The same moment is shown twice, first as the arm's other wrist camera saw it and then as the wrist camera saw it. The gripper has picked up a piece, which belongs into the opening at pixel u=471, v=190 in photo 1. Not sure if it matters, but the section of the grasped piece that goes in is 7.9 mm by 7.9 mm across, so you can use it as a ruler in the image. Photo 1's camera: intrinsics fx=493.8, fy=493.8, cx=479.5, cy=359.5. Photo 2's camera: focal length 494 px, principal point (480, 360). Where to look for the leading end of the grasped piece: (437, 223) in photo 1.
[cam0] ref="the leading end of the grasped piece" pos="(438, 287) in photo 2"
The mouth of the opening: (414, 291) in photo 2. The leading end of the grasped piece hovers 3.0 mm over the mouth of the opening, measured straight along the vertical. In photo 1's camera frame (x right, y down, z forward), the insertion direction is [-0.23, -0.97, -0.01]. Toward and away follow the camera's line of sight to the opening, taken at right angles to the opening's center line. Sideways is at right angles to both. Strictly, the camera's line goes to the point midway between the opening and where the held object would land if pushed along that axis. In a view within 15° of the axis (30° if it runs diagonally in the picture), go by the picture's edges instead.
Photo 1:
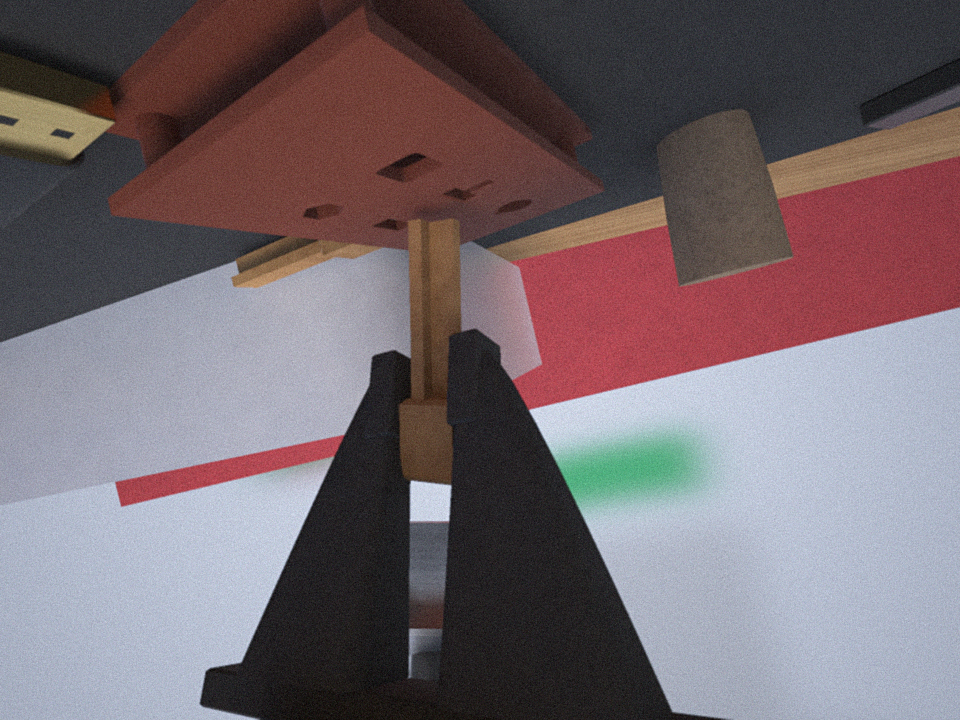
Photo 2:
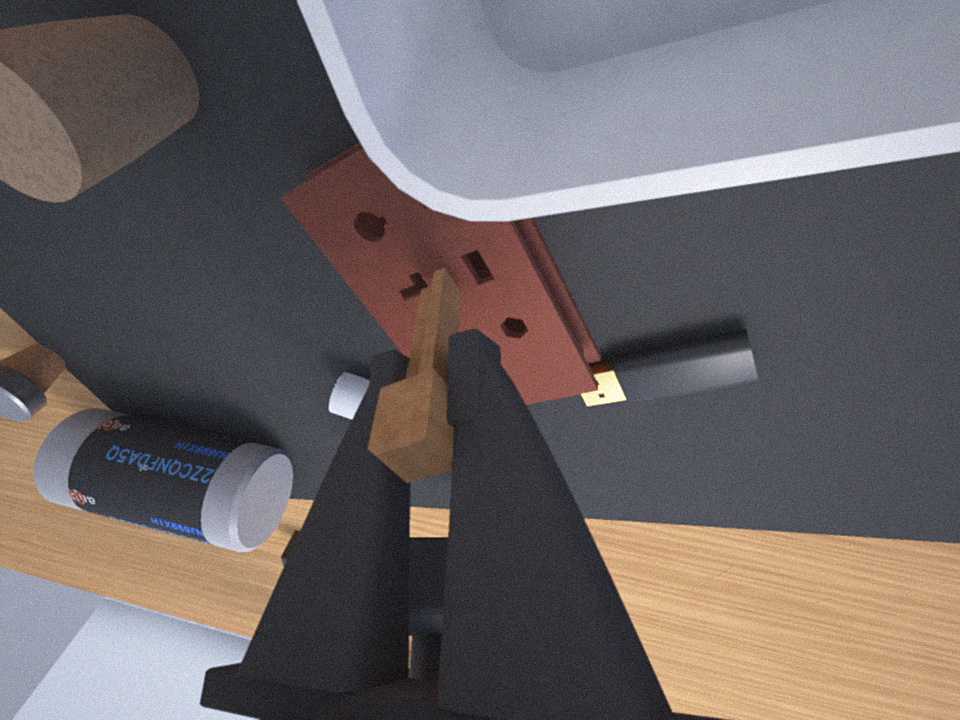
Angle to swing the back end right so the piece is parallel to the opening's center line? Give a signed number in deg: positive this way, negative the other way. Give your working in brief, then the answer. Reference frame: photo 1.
Tip at (437, 223)
30 mm back along its center line: (441, 382)
If it were straight, that would be at (474, 378)
The difference has a component of 33.7 px left
At about 5.3 px/mm, that's 33.7 / 5.3 = 6.4 mm
Its back end leans asin(6.4 / 30) = 12° that way, so its tip points right
Final answer: 12
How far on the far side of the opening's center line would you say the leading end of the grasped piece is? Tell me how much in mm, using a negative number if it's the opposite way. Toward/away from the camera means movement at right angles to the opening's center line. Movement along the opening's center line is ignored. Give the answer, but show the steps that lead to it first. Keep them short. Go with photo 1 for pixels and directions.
Photo 1: tip at (437, 223), opening at (471, 190)
Photo 2: tip at (438, 287), opening at (414, 291)
Let g be the gap along the axis, d the offset away from photo 1's camera, and s the offset to the right in photo 1
s ≈ -7.4 mm
In photo 1 it looks 4.0 mm out along the axis: 0.95 g + 0.31 d + 0.01 s = 4.0
In photo 2 it looks -3.6 mm out along the axis: 0.66 g - 0.66 d + 0.37 s = -3.6
Solving: g = 2.9 mm, d = 4.2 mm
Final answer: 4.2
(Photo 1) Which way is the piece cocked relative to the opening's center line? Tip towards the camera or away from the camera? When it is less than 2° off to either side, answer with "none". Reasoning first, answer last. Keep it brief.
If it were straight, the piece would be seen about 74° from end-on
It's seen about 74° from end-on
Its back end leans 74 - 74 = 0°
Final answer: none
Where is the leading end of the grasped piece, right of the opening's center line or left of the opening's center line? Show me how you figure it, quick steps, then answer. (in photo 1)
Tip at (437, 223), opening at (471, 190)
Gap along the axis ≈ 3.0 mm
Pushed straight in, it lands at (434, 207)
Its miss has a component of 40.5 px left
Scale that way ≈ 5.45 px/mm
Offset = 40.5 / 5.45 = 7.4 mm
Final answer: Left
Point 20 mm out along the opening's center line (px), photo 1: (497, 299)
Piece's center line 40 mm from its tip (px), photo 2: (420, 424)
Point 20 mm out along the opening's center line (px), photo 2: (384, 344)
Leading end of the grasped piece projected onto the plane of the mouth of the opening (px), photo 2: (442, 280)
